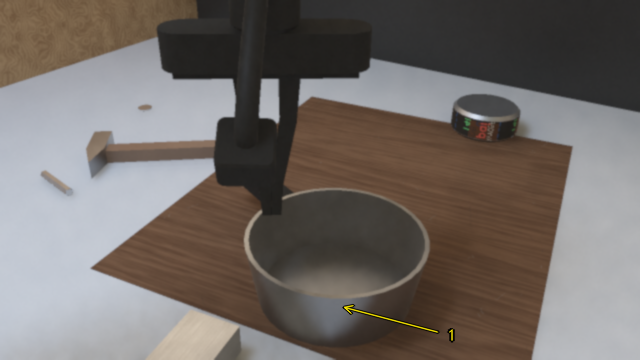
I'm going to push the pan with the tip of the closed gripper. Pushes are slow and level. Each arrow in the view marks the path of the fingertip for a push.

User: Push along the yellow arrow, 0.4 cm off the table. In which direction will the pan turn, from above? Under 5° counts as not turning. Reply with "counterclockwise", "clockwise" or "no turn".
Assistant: clockwise
